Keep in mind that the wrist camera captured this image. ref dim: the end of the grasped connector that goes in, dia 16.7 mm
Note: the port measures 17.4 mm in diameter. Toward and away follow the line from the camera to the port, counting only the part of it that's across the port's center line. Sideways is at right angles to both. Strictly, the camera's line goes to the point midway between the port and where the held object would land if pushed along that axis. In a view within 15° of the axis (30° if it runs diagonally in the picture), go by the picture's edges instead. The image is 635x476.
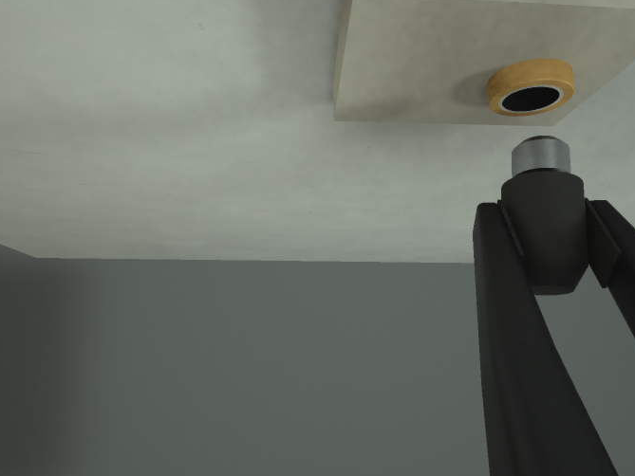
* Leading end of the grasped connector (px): [539, 144]
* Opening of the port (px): [530, 99]
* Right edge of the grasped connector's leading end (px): [560, 142]
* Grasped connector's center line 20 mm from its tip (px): [542, 205]
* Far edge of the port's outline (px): [531, 110]
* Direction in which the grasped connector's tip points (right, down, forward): [0.07, -0.96, 0.27]
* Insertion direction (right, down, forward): [-0.02, -0.98, 0.18]
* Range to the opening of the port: 17.4 cm
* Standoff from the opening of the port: 16 mm
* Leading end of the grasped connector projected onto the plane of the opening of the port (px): [535, 94]
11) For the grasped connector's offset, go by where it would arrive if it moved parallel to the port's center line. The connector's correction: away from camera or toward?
Away from the camera.
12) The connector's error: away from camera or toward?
Toward the camera.
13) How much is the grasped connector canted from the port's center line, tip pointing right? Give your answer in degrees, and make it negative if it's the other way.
3
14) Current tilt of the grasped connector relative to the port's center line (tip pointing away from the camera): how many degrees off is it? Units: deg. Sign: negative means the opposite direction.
7
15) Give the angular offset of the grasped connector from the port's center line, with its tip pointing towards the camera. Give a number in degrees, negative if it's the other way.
-7
